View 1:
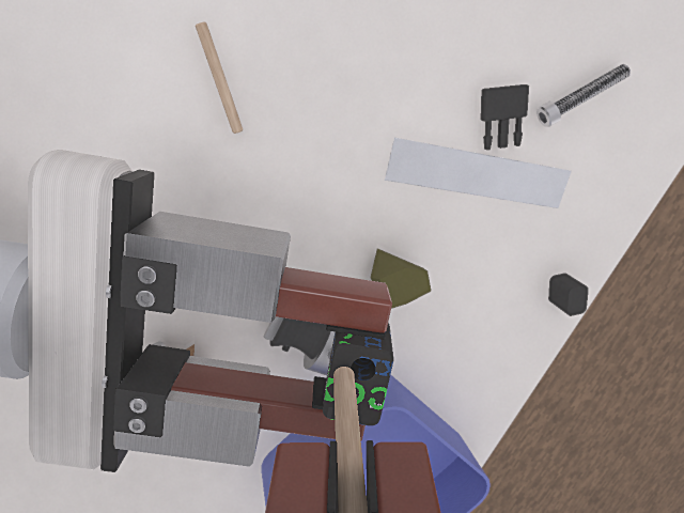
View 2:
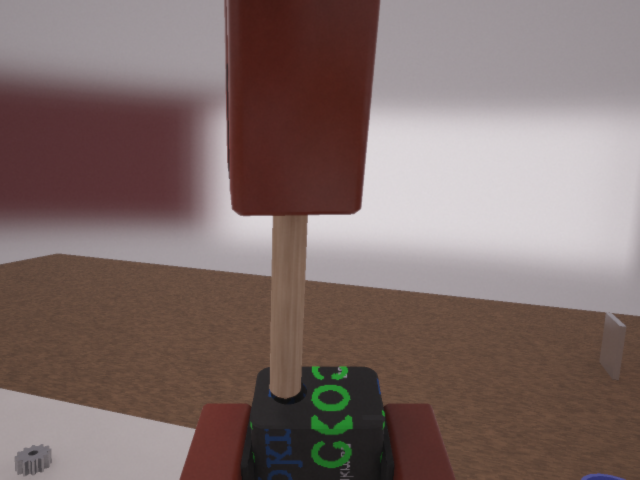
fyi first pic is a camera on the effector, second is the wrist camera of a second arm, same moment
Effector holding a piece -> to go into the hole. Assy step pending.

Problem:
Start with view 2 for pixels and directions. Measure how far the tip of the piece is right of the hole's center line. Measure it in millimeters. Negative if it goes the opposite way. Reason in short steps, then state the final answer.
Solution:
Tip at [285, 390], hole at [288, 391]
Gap along the axis ≈ 5.8 mm
Pushed straight in, it lands at [285, 411]
Its miss has a component of 3.6 px left
Scale that way ≈ 4.46 px/mm
Offset = 3.6 / 4.46 = 0.8 mm
Answer: -0.8
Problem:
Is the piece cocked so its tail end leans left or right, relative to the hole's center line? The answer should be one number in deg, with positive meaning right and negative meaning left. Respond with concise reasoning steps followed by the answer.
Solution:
Tip at [285, 390]
30 mm back along its center line: [288, 260]
If it were straight, that would be at [280, 266]
The difference has a component of 8.5 px right
At about 5.27 px/mm, that's 8.5 / 5.27 = 1.6 mm
Its tail end leans asin(1.6 / 30) = 3° that way, so its tip points left
Answer: 3
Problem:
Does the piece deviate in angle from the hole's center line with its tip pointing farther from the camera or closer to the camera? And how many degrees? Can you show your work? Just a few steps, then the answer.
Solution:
If it were straight, the piece would be seen about 48° from end-on
It's seen about 53° from end-on
Its tail end leans 53 - 48 = 5° farther from the camera, so its tip points closer to the camera
Answer: Closer, 5 degrees
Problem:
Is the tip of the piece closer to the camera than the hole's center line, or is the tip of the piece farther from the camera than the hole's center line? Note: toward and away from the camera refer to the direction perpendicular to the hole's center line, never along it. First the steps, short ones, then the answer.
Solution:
View 2: tip at [285, 390], hole at [288, 391]
View 1: tip at [343, 374], hole at [363, 369]
Let g be the gap along the axis, d the offset away from view 2's camera, and s the offset to the right in view 2
s ≈ -0.8 mm
In view 2 it looks 0.1 mm out along the axis: 0.75 g + 0.66 d = 0.1
In view 1 it looks -6.3 mm across the axis (right is positive): 0.99 d - 0.11 s = -6.3
Solving: g = 5.8 mm, d = -6.5 mm
Answer: Closer
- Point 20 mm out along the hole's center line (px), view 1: [363, 402]
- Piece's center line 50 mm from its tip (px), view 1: [351, 494]
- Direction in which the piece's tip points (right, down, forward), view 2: [-0.05, 0.94, 0.34]
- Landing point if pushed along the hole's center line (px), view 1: [344, 365]
